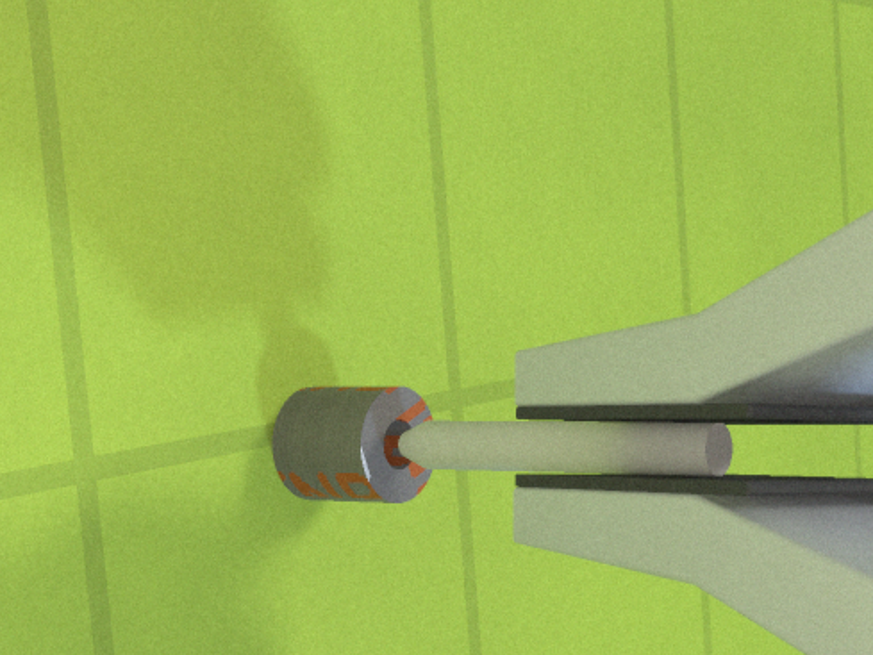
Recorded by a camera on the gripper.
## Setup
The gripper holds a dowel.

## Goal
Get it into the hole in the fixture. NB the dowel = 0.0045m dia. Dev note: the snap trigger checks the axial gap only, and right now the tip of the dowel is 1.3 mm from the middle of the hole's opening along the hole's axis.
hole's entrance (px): [399, 444]
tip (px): [406, 444]
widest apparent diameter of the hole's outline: 50 px
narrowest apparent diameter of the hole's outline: 32 px
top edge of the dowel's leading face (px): [406, 431]
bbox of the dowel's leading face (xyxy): [398, 431, 414, 457]
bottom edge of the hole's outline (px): [399, 469]
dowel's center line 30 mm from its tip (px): [682, 448]
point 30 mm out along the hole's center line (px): [675, 448]
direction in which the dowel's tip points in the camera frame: [-0.85, -0.01, 0.53]
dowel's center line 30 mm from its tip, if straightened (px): [685, 448]
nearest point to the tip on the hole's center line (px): [410, 444]
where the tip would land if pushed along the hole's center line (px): [395, 444]

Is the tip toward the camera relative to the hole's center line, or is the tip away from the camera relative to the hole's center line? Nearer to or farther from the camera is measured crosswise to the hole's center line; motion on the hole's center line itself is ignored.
toward

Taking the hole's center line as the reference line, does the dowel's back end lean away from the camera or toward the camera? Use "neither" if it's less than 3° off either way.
neither
